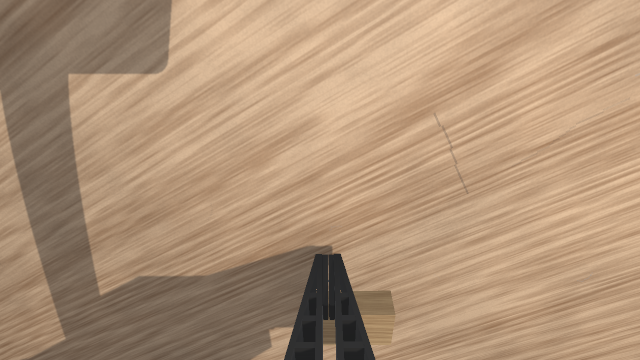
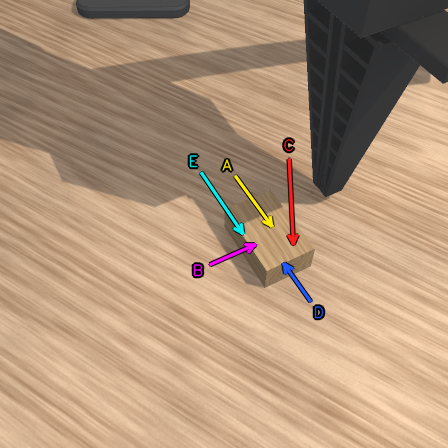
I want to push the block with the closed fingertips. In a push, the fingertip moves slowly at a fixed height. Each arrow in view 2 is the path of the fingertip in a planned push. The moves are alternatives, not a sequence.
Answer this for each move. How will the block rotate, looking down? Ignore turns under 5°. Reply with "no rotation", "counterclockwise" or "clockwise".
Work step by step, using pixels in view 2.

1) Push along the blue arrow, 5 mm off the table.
Center of mass: (267, 237)
Path: (310, 300) to (284, 264)
The line of the push goes through the center of mass.
That leaves almost no lever to turn it.
Answer: no rotation

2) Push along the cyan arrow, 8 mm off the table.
Center of mass: (267, 237)
Path: (201, 173) to (242, 233)
Looking along the push, its line passes 9 mm right of the center of mass.
Pushing on the right turns it counterclockwise.
Answer: counterclockwise
